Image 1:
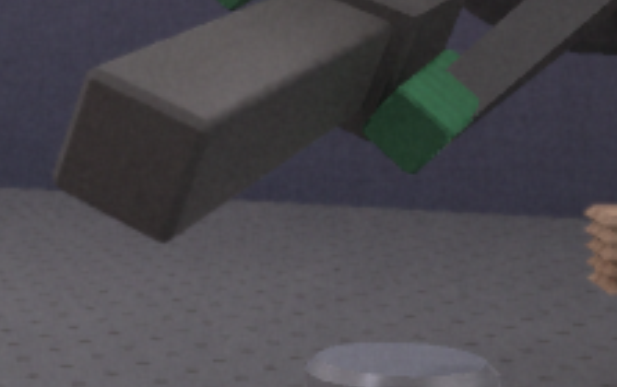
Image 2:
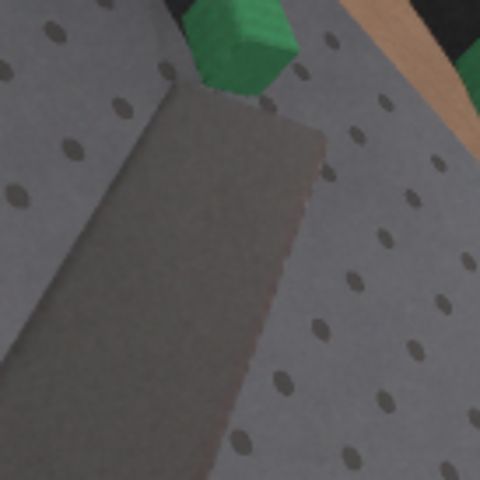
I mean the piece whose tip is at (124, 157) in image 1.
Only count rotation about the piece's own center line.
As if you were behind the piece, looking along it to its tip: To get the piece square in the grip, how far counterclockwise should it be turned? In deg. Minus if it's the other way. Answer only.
20
